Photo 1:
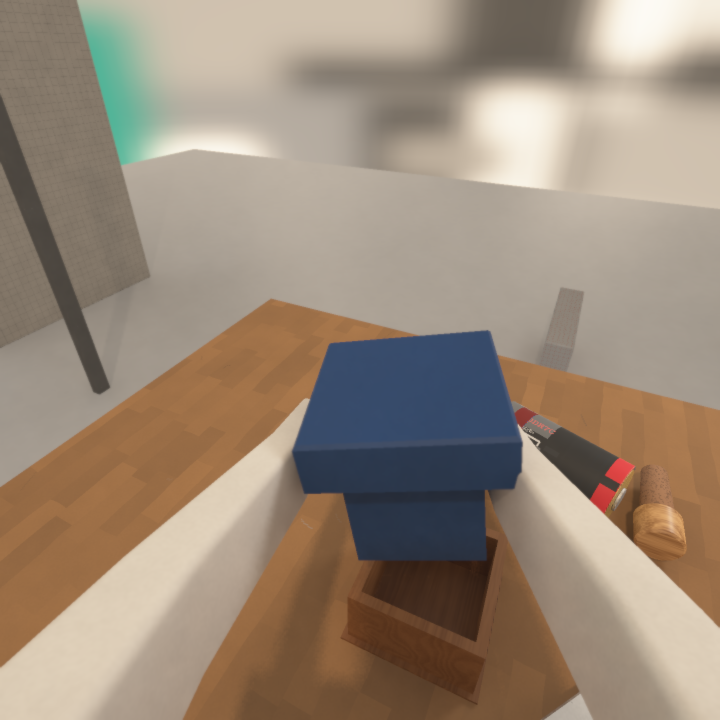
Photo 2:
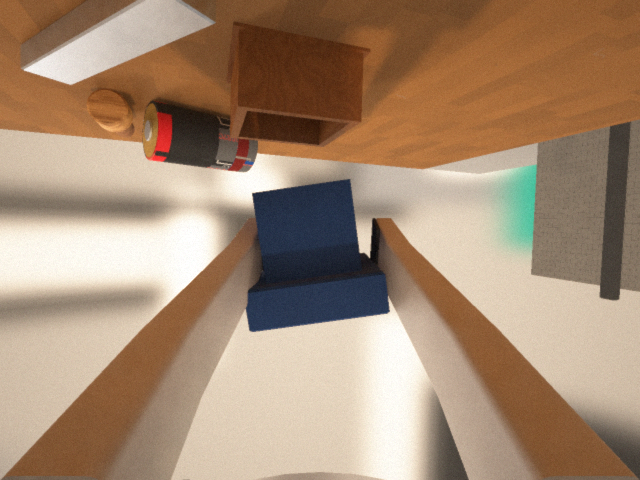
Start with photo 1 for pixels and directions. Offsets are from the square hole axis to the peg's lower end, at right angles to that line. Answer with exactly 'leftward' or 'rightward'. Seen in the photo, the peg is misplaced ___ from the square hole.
leftward
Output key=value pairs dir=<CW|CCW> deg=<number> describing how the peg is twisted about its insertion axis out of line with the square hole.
dir=CCW deg=18
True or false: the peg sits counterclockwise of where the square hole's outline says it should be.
True.
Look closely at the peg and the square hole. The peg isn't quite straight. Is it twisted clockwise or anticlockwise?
anticlockwise
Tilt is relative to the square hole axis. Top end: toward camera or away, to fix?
toward
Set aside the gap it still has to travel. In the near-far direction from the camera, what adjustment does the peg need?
Move it nearer the camera.
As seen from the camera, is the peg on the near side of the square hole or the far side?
far
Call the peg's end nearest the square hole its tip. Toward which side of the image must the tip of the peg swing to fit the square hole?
Left
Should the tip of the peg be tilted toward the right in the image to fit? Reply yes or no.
no
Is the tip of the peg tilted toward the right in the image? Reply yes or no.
yes
